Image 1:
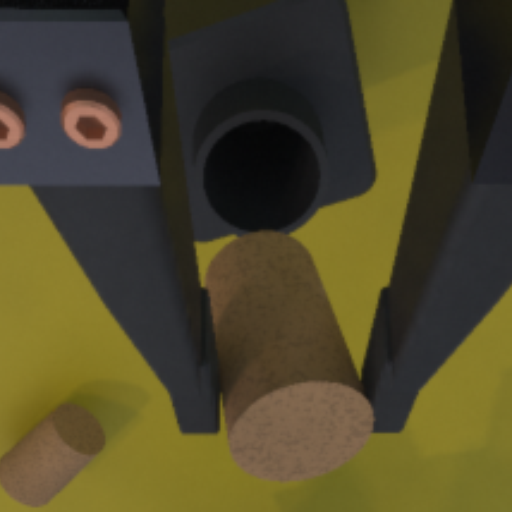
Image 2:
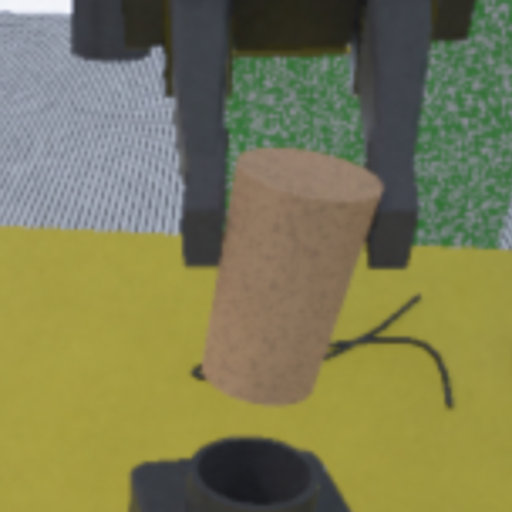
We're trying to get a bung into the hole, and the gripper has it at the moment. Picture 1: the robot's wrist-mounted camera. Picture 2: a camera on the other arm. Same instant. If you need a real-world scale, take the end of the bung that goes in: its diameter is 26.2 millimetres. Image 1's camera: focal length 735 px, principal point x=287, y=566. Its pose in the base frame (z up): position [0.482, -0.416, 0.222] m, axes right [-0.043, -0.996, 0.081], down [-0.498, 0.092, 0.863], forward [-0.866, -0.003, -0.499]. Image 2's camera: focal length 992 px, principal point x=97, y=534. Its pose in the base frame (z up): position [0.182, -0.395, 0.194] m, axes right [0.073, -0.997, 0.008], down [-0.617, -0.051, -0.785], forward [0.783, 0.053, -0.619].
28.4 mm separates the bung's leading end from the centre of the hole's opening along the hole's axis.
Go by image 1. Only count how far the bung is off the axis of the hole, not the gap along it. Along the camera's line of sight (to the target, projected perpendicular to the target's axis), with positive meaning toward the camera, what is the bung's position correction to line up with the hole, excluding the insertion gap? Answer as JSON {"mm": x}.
{"mm": 5}
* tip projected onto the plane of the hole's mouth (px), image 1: x=252, y=201
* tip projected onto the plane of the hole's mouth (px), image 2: x=244, y=482
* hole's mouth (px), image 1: x=261, y=180
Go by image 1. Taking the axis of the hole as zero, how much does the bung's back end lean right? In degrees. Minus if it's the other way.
6.6
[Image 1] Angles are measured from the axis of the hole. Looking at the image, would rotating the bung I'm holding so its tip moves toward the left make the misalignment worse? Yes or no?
Yes
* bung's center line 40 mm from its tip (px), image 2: x=304, y=193
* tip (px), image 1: x=260, y=282
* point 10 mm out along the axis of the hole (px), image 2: x=258, y=435
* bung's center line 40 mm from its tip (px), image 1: x=297, y=420
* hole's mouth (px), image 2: x=254, y=471
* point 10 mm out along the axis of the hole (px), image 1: x=264, y=207
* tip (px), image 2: x=257, y=375
